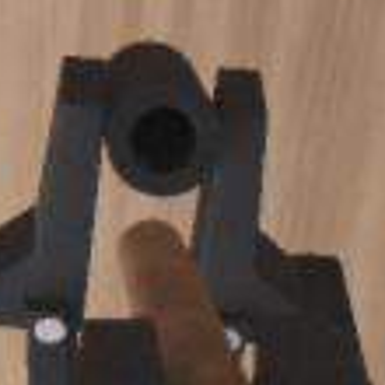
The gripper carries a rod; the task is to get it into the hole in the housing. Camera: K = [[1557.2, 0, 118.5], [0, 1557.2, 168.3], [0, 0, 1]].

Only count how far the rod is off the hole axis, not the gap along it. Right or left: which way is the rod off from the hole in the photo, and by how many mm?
Left, 3.6 mm
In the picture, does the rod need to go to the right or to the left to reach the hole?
It needs to go to the right.
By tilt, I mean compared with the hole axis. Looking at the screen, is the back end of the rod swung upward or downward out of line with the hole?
upward
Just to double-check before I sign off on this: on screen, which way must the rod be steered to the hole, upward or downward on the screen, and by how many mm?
Upward, 7.9 mm
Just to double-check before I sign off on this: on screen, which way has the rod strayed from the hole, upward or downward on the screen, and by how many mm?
Downward, 7.9 mm
